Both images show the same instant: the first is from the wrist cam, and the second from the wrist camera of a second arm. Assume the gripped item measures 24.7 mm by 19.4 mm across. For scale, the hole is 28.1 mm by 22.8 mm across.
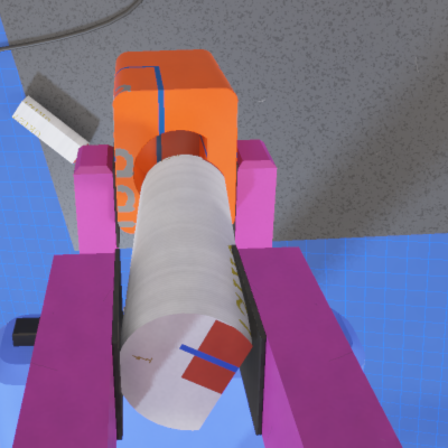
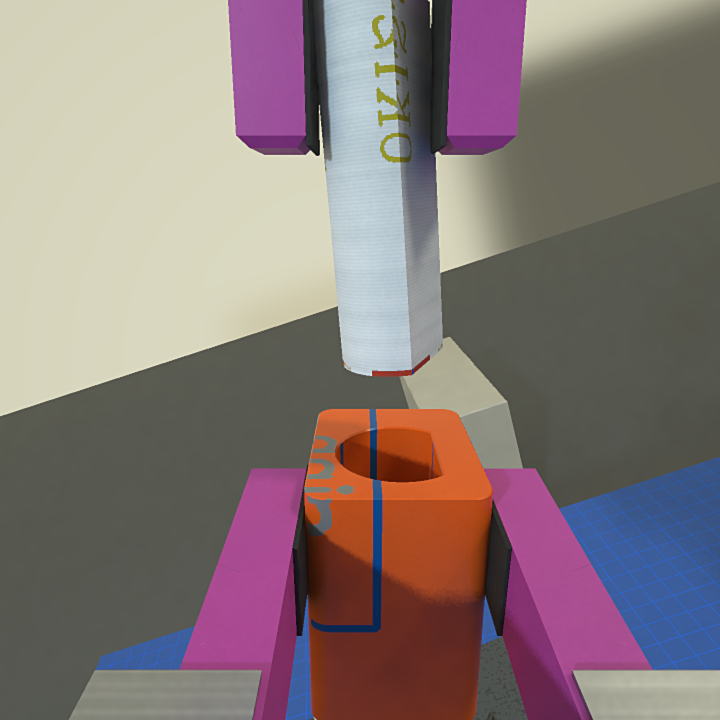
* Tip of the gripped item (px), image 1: [184, 195]
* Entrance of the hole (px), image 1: [179, 172]
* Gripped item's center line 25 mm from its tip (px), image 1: [185, 240]
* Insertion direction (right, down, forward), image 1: [-0.01, -0.33, 0.94]
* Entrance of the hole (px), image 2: [397, 451]
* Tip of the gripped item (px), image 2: [398, 359]
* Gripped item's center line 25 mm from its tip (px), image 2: [391, 244]
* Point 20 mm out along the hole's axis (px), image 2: [399, 367]
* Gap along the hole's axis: 21 mm
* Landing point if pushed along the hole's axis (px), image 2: [396, 447]
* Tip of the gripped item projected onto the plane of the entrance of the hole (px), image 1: [178, 166]
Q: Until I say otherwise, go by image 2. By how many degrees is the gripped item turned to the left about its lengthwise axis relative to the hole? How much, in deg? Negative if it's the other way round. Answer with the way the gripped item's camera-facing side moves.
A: 26
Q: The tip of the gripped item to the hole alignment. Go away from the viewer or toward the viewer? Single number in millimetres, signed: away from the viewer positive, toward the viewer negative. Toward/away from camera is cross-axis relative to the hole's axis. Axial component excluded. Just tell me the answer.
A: -2
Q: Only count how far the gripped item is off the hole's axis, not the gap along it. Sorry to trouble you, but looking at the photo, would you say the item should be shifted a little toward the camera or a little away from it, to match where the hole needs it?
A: toward
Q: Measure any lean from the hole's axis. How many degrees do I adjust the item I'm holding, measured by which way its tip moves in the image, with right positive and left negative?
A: -5°
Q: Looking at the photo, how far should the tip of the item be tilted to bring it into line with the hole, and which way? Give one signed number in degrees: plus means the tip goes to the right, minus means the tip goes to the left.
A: -5°
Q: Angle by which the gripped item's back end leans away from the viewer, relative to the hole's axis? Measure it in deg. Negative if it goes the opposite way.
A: 0
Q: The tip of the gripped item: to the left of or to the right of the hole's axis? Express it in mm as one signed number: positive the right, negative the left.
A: 0
